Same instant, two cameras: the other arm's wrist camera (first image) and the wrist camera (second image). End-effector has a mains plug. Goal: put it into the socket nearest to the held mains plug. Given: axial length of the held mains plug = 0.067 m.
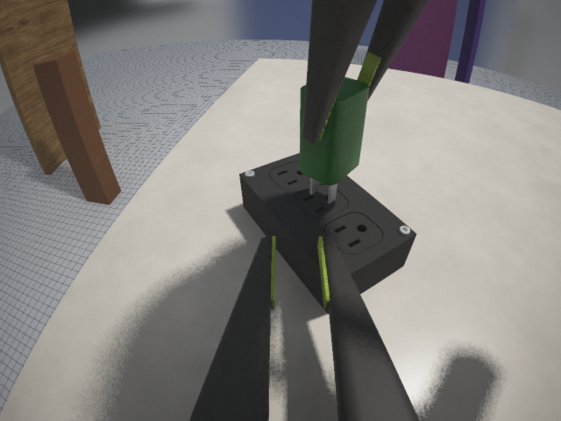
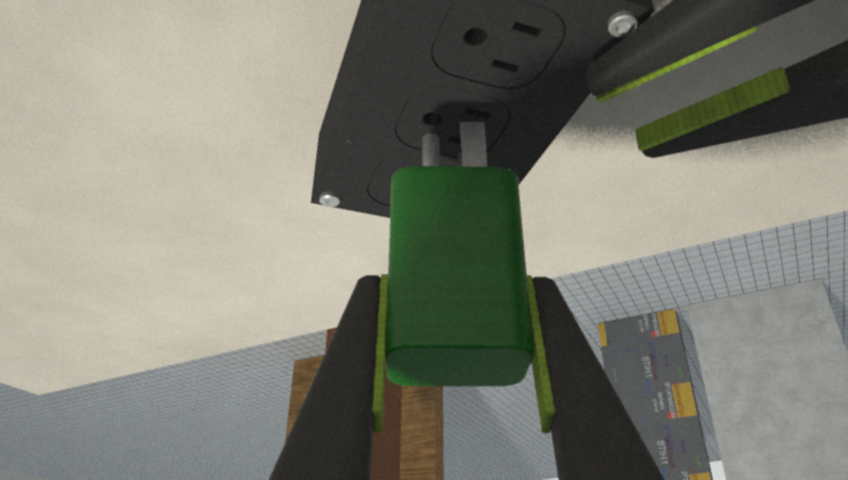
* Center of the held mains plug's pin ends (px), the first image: (327, 192)
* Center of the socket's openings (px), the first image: (321, 200)
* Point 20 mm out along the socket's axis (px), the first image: (323, 174)
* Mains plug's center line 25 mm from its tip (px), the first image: (330, 157)
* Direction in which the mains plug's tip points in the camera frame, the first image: [0.02, 0.72, 0.69]
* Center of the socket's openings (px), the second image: (452, 124)
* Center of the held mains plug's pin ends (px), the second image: (452, 138)
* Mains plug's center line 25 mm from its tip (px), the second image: (454, 213)
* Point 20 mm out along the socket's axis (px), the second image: (453, 180)
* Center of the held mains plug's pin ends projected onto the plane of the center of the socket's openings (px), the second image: (451, 115)
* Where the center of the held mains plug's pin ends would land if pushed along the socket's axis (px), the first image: (326, 203)

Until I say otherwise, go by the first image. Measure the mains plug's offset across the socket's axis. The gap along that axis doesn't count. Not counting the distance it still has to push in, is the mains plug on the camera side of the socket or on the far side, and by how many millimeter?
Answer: On the camera side, 1.8 mm.

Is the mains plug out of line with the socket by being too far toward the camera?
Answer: Yes

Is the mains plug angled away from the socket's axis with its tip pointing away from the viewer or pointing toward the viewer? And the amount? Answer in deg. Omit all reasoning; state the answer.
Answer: 0°

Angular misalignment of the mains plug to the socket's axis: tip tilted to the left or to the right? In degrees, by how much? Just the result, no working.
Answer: 0°

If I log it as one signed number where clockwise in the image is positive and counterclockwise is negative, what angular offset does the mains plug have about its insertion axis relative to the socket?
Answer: -18°

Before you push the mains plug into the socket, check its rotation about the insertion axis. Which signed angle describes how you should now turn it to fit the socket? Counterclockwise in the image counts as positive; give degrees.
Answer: -18°

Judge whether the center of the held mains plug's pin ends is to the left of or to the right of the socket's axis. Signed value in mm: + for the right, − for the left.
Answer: 3.5
